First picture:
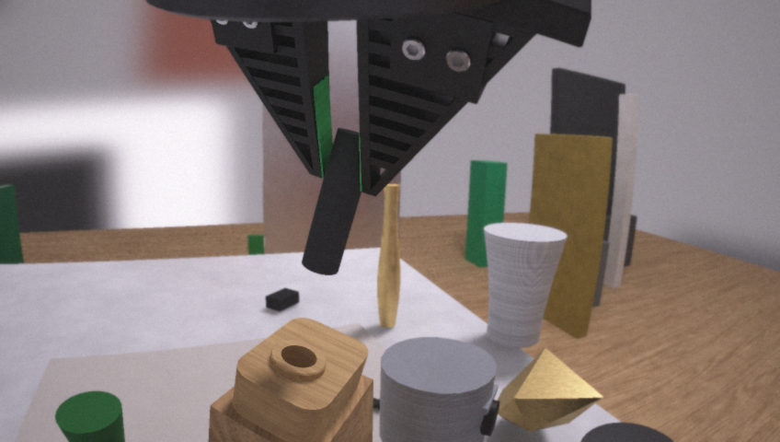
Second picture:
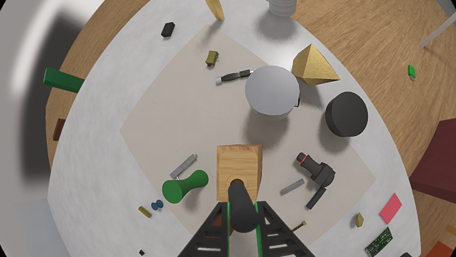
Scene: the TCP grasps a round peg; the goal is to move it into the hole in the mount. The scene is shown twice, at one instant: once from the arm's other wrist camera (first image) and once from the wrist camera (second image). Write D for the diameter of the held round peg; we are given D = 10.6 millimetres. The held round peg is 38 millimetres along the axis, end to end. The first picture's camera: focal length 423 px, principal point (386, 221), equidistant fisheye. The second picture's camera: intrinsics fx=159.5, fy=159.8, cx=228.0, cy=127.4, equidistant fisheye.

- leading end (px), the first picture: (320, 266)
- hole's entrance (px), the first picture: (299, 356)
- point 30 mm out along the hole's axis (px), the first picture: (319, 267)
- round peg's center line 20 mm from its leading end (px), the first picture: (338, 198)
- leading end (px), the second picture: (236, 191)
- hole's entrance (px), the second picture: (237, 185)
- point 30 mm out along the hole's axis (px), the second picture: (240, 199)
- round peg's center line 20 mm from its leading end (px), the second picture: (240, 203)
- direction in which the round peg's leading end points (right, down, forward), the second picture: [-0.02, 0.10, 0.99]
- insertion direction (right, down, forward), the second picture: [-0.01, 0.08, 1.00]
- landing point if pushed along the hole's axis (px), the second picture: (234, 179)
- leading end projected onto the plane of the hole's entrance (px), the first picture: (301, 347)
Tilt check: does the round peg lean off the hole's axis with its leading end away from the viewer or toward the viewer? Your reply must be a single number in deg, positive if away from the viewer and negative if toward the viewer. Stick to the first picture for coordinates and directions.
0
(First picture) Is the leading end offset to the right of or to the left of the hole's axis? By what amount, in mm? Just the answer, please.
0.0 mm
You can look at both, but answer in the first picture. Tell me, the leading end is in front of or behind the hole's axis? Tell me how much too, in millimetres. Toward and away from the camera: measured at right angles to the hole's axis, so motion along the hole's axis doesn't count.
4.9 mm behind
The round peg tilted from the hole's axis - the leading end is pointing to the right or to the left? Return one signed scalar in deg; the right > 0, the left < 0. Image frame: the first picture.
-1
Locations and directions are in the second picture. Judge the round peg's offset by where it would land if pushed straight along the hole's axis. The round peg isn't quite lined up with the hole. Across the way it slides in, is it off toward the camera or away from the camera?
toward
